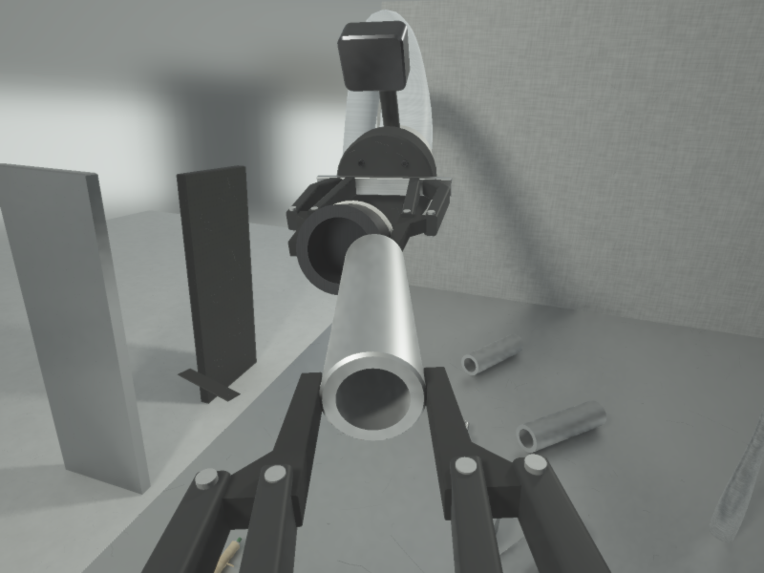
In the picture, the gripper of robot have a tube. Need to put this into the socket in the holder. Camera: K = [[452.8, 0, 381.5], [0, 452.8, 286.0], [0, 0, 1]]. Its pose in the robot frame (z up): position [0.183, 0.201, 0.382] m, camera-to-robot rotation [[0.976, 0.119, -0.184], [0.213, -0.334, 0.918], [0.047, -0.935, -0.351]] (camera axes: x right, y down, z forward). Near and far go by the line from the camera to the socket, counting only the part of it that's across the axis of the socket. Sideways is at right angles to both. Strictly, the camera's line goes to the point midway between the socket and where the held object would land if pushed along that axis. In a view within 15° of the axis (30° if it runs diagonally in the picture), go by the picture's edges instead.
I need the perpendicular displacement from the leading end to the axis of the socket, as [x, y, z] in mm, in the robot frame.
[-21.4, 0.5, 3.3]
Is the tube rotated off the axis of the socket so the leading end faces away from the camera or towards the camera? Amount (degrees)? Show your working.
Leading end at (374, 262)
50 mm back along its center line: (374, 302)
If it were straight, that would be at (348, 279)
The difference has a component of 10.9 px towards the camera
At about 2.24 px/mm, that's 10.9 / 2.24 = 4.9 mm
Its back end leans asin(4.9 / 50) = 6° that way, so its leading end points away from the camera
Answer: 6° away
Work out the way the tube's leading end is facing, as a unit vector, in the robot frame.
[-0.23, 0.97, 0.04]
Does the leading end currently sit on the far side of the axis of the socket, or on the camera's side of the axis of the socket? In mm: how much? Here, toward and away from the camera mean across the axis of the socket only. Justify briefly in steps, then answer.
Leading end at (374, 262), socket at (339, 250)
Gap along the axis ≈ 5.8 mm
Pushed straight in, it lands at (376, 261)
Its miss has a component of 28.9 px towards the camera
Scale that way ≈ 1.76 px/mm
Offset = 28.9 / 1.76 = 16.4 mm
Answer: 16.4 mm to the camera's side
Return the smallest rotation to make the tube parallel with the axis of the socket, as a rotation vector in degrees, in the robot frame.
[-10, -2, -13]
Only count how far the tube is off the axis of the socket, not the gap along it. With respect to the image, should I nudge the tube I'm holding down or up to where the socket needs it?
up
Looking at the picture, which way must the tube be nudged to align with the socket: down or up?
Up
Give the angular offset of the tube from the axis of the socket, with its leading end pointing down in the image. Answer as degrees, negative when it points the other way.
-16
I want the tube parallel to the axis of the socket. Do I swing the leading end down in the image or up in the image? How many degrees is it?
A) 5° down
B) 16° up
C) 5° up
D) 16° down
D
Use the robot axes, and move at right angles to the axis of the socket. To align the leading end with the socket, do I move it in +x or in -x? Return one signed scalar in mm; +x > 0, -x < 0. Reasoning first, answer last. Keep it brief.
Move down in the image ≈ -14.2 mm, along [0.53, -0.12, -0.84]
Move away from the camera ≈ 16.4 mm, along [-0.85, -0.08, -0.53]
x: -14.2 × 0.53 + 16.4 × -0.85 = -21.5 mm
Answer: -21.5
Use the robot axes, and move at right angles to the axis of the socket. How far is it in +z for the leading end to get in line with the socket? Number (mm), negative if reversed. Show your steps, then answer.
Move down in the image ≈ -14.2 mm, along [0.53, -0.12, -0.84]
Move away from the camera ≈ 16.4 mm, along [-0.85, -0.08, -0.53]
z: -14.2 × -0.84 + 16.4 × -0.53 = 3.2 mm
Answer: 3.2
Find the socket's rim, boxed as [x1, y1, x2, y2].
[307, 217, 371, 283]
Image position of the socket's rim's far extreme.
(311, 265)
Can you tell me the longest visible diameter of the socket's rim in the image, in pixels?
67
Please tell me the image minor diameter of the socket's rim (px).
63
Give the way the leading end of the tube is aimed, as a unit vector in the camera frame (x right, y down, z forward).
[-0.01, -0.39, 0.92]
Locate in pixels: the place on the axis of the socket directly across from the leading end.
(335, 252)
